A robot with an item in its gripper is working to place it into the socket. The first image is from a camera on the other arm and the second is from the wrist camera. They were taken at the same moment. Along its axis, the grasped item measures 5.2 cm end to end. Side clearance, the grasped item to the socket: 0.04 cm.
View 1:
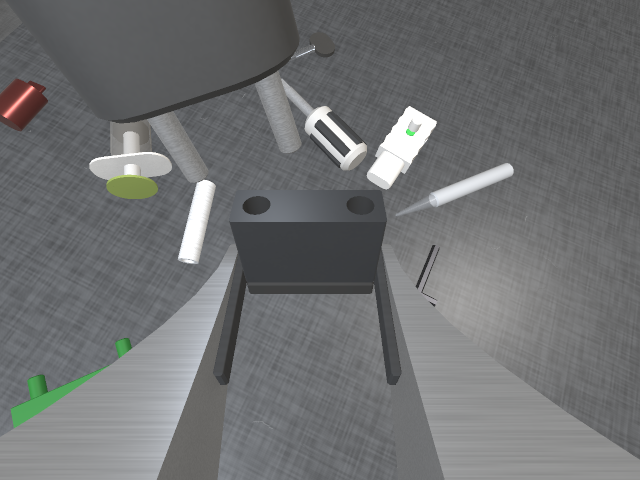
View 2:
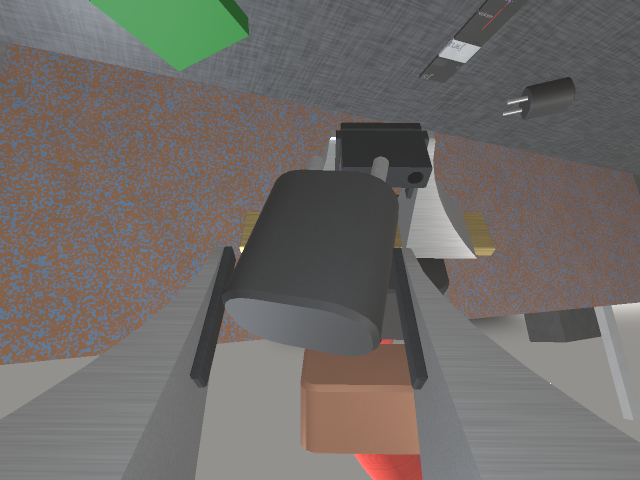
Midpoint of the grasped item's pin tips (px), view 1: [245, 163]
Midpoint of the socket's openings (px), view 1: [308, 205]
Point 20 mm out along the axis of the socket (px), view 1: [304, 97]
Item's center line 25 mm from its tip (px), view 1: [174, 18]
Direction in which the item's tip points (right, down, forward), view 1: [0.24, 0.65, 0.72]
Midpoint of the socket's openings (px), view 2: [385, 177]
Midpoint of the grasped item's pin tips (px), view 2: [348, 160]
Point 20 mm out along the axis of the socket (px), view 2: [393, 227]
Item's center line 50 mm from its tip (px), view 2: [301, 318]
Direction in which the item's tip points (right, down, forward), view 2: [0.24, -0.78, 0.57]
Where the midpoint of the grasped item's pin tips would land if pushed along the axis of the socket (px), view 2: [348, 154]
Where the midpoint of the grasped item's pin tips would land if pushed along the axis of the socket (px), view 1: [247, 174]

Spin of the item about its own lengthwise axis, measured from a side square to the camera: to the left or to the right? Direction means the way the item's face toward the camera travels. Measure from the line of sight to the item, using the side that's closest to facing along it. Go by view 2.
Left

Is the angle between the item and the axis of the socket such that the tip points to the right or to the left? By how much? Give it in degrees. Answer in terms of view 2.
Right, 13°

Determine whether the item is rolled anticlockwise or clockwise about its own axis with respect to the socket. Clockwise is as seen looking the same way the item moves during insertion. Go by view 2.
Anticlockwise

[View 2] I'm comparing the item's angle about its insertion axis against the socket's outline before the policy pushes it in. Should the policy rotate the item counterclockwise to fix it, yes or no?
No.

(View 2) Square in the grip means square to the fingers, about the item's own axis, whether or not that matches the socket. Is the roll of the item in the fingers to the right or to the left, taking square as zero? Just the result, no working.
Left

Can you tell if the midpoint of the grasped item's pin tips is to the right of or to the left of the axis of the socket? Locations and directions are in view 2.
Left

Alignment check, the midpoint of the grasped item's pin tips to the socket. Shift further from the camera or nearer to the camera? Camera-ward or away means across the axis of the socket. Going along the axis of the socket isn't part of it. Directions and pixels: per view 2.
Further

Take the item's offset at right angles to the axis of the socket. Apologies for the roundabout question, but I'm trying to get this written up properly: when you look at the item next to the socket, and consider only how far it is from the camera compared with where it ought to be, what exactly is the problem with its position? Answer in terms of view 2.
It's too close to the camera

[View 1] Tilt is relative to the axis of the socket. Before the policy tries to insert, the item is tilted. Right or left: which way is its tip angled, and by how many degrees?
Right, 13 degrees

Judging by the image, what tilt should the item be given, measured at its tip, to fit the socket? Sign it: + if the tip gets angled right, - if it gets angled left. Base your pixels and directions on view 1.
-13°
